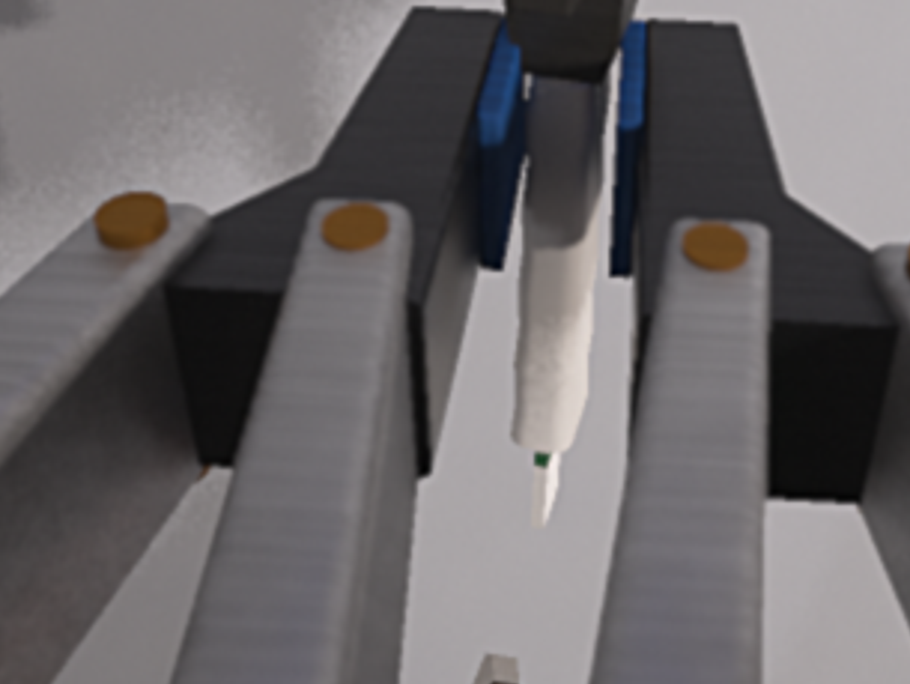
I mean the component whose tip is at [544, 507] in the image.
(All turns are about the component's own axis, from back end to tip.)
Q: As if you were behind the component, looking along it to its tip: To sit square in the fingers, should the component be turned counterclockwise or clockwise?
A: counterclockwise
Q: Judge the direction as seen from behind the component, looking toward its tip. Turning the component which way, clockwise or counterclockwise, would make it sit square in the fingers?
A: counterclockwise
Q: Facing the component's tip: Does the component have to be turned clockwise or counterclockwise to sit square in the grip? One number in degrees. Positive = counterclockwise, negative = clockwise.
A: -9
